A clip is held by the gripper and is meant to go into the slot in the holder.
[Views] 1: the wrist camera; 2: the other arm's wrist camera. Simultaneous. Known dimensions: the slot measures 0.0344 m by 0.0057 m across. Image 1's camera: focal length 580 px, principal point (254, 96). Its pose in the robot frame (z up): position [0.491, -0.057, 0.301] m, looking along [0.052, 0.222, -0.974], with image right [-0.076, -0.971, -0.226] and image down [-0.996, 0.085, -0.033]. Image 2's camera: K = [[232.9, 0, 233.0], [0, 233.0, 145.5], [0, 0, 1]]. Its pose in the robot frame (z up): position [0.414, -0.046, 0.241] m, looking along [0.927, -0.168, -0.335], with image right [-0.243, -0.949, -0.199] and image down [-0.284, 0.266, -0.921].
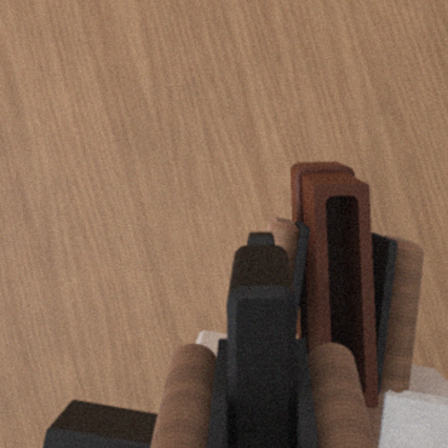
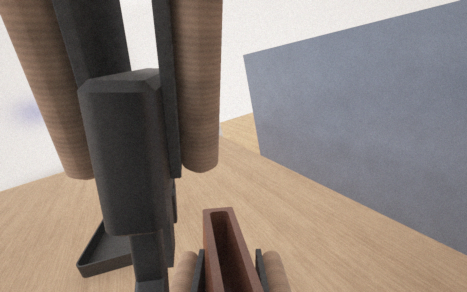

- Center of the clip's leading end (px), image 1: (261, 319)
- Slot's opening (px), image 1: (345, 295)
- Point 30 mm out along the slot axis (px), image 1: (385, 366)
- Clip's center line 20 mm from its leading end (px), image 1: (262, 376)
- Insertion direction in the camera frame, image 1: [0.00, 0.05, 1.00]
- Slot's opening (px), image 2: (228, 249)
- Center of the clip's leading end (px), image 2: (165, 258)
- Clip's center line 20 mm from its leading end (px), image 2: (156, 177)
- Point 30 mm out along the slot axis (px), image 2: (230, 131)
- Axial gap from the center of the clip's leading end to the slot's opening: 2.3 mm
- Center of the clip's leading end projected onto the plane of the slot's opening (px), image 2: (165, 266)
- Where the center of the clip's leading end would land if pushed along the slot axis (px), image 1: (261, 314)
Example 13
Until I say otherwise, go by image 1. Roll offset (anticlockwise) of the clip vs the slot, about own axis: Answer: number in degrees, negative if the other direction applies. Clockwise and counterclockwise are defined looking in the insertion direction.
-1
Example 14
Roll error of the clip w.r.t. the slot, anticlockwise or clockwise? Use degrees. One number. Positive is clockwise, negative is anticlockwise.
1
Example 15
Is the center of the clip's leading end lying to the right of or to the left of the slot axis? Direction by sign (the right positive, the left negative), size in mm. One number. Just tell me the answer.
-15.0
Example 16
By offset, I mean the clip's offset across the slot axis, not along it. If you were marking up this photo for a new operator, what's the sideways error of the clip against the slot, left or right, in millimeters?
Left, 15.0 mm
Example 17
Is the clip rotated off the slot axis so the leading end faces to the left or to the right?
Right
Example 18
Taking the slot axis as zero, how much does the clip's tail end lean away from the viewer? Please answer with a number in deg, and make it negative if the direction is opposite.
3
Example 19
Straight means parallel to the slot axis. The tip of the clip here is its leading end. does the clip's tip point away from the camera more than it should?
no
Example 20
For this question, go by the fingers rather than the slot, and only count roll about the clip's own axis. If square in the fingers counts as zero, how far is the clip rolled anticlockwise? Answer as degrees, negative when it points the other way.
0
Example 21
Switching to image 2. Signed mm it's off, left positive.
14.6 mm
